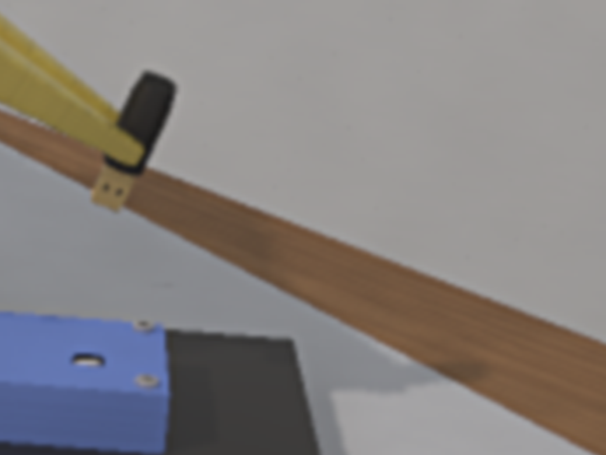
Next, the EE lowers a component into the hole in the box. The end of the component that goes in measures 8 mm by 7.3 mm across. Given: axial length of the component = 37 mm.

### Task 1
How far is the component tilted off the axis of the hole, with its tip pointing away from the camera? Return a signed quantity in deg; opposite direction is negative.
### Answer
9

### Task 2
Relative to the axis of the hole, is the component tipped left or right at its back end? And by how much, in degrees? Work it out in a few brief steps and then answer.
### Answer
Tip at (104, 201)
30 mm back along its center line: (149, 104)
If it were straight, that would be at (114, 90)
The difference has a component of 35.7 px right
At about 3.93 px/mm, that's 35.7 / 3.93 = 9.1 mm
Its back end leans asin(9.1 / 30) = 18° that way, so its tip points left
So: right, 18°
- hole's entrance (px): (88, 359)
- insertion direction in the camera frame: [-0.07, 0.95, 0.29]
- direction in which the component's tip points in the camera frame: [-0.36, 0.83, 0.43]
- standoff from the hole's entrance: 39.9 mm
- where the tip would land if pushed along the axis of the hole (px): (92, 345)
